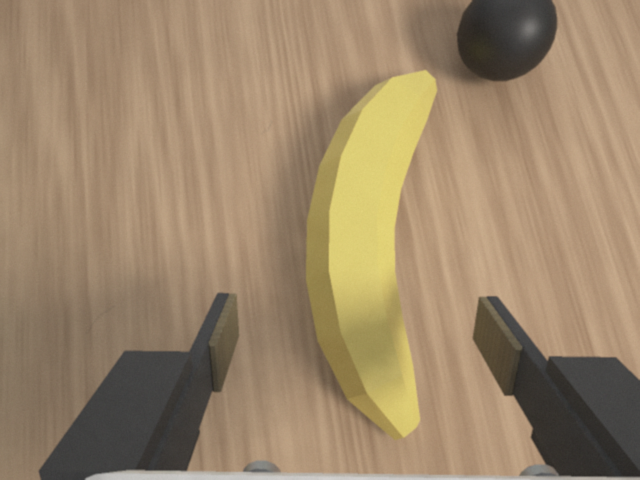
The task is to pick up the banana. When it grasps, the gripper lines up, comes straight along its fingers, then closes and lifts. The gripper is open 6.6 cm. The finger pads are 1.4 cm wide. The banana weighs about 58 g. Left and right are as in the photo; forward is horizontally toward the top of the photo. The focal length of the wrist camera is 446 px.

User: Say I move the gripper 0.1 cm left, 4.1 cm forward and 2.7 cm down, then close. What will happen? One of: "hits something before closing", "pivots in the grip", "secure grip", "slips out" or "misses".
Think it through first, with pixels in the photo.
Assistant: Open fingertips: (252, 206) and (436, 208)
Their height above the table: 0.9 cm
Way in: clear.
The fingers overlap it by 2.6 cm from their tips.
Width at the pads: 3.1 cm
Once gripped, the pads press on it about 5° from head-on.
Weight: about 58 g
Center of mass: (367, 227)
The pads can hold that.
Answer: secure grip

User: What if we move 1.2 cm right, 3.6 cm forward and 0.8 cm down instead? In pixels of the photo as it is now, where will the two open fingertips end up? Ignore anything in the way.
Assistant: (286, 203) and (495, 205)

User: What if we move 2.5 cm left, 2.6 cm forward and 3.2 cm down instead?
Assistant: (187, 248) and (369, 250)

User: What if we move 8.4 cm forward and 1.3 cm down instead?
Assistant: (255, 77) and (441, 79)

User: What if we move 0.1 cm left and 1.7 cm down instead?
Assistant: (244, 319) and (452, 321)
